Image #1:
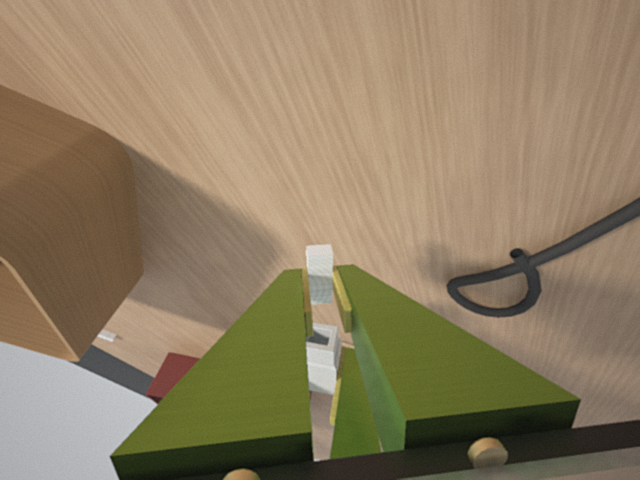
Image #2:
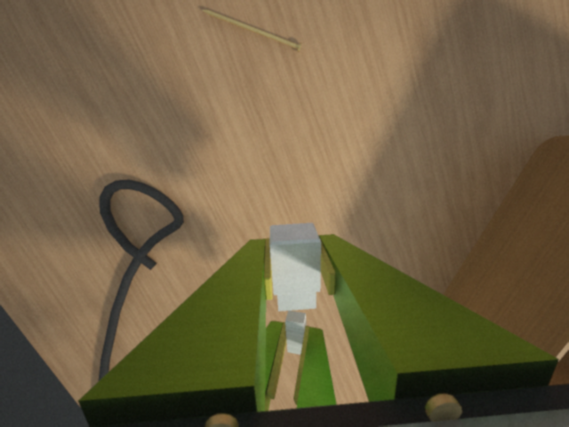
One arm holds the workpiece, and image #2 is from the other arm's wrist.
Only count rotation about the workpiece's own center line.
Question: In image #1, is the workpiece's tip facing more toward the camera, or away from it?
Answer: away
